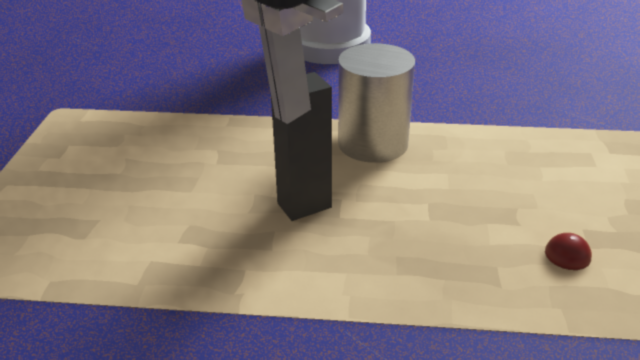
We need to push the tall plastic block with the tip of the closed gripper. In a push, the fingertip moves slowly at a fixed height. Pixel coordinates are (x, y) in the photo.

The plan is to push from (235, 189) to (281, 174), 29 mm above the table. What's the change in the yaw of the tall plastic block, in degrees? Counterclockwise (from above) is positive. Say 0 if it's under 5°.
-12

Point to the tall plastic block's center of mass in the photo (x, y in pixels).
(302, 149)
